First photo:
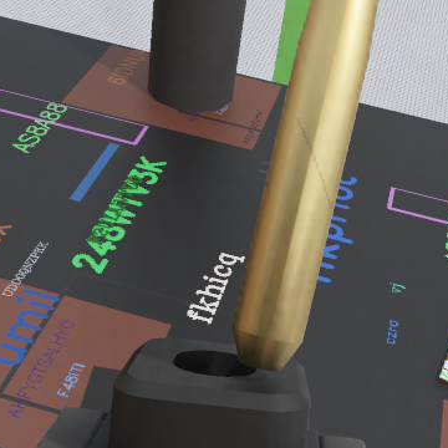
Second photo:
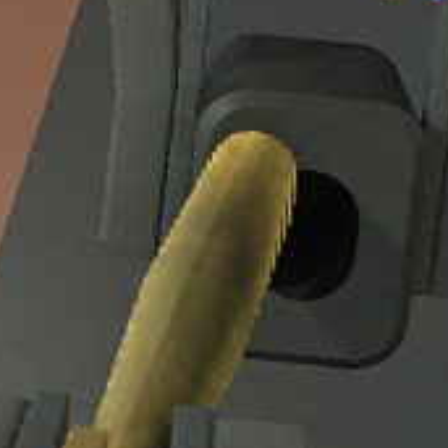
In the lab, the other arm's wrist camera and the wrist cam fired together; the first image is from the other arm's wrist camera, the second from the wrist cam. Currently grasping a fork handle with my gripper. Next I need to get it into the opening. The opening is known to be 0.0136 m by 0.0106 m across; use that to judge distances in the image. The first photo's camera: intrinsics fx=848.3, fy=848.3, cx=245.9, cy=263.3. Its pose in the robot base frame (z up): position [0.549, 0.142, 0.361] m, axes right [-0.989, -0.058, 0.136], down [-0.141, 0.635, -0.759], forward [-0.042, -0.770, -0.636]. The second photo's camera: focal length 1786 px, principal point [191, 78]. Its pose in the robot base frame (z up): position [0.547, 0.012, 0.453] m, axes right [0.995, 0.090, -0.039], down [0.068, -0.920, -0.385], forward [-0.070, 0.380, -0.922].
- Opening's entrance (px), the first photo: [215, 362]
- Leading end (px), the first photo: [259, 364]
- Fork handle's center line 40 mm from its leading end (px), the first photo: [335, 40]
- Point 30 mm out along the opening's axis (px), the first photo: [239, 127]
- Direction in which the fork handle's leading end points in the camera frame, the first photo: [-0.23, 0.97, 0.03]
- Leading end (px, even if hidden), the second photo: [256, 176]
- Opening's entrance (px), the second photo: [305, 236]
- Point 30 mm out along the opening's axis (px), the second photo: [313, 333]
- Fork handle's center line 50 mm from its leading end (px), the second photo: [162, 386]
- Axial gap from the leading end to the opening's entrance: 1.8 mm
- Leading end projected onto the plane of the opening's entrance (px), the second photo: [256, 172]
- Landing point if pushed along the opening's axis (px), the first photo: [258, 378]
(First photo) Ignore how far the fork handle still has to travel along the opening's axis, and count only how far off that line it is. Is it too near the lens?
Yes
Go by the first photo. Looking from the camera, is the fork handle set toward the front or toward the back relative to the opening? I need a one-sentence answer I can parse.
It is set toward the front.
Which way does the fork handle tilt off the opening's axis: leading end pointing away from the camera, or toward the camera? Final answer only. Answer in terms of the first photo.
Toward
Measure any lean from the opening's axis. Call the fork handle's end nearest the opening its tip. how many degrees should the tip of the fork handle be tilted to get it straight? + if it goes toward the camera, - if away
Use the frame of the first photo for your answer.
-5°
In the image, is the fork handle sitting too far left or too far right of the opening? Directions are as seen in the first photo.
Right
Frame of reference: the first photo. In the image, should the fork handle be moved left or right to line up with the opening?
Left
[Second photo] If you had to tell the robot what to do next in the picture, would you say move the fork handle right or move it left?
I'd say move it right.
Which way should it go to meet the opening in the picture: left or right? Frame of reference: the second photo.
Right
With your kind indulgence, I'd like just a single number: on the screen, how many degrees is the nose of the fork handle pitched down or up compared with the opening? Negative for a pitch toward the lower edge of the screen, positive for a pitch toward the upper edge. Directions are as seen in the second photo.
+4°
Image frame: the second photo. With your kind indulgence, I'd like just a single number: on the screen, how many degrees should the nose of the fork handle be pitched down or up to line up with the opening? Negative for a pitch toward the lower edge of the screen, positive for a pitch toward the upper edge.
-4°
